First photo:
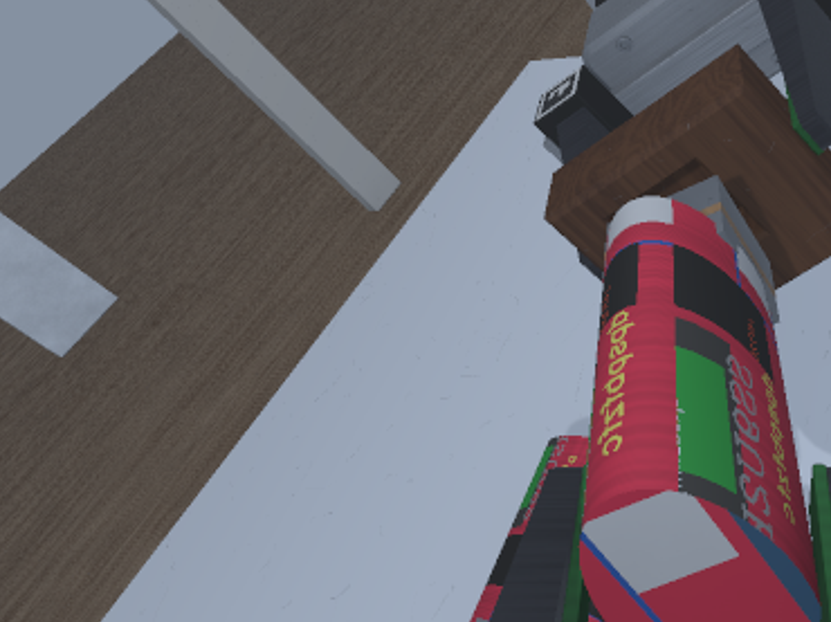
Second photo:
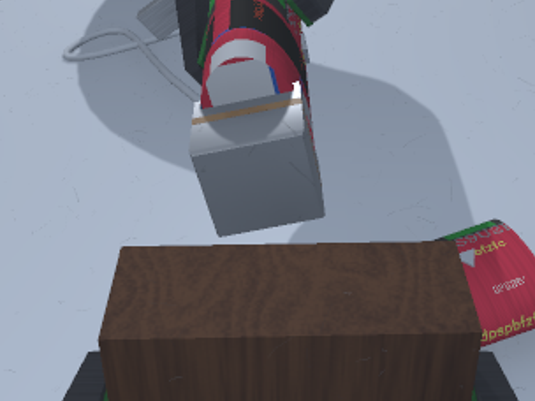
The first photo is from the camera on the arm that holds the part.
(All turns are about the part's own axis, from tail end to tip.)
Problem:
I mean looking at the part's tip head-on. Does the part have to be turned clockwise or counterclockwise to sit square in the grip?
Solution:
counterclockwise
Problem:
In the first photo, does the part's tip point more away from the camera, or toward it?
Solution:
away
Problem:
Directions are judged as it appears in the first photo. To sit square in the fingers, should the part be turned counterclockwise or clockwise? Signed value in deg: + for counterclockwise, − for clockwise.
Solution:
-27
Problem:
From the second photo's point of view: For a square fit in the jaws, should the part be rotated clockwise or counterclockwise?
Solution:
counterclockwise
